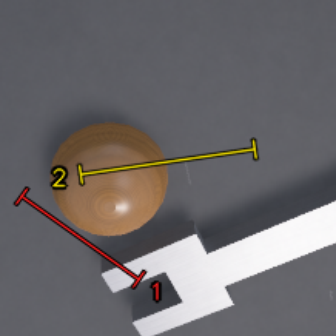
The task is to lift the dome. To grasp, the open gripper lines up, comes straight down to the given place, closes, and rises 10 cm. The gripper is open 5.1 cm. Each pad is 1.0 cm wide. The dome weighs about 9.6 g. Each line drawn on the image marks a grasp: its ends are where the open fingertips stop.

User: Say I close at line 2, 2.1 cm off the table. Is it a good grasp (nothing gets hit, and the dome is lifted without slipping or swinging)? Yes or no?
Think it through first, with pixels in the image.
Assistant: Open fingertips: (80, 174) and (254, 149)
Way in: clear.
Between the pads: nothing. They close 0.3 cm short of it.
Answer: No
